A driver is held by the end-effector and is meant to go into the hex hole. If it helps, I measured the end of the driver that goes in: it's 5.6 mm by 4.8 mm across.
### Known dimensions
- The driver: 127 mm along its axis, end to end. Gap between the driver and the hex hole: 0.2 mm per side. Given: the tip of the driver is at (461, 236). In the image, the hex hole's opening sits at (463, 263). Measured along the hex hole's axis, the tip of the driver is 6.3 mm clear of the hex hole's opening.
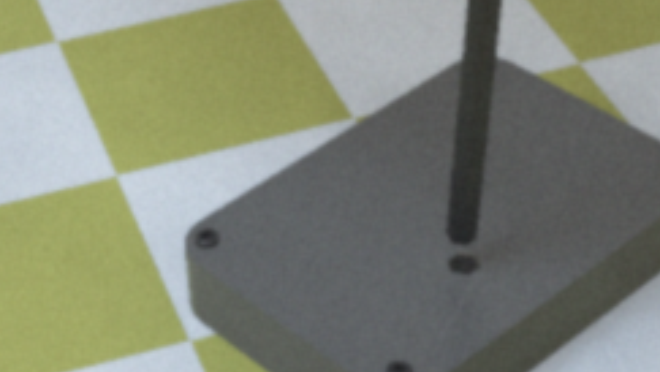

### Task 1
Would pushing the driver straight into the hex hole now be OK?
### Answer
Not yet. Swing the driver's upper end 3° left and 3° farther from the camera, pivoting on its tip. Shift the driver 0.6 mm right. Then push it straight in.

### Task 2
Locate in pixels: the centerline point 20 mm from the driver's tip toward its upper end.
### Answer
(469, 152)

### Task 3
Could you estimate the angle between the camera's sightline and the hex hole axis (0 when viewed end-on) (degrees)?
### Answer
48

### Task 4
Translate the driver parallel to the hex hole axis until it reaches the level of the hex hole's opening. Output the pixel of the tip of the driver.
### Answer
(460, 263)

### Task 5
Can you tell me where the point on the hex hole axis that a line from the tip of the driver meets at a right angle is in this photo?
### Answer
(464, 236)
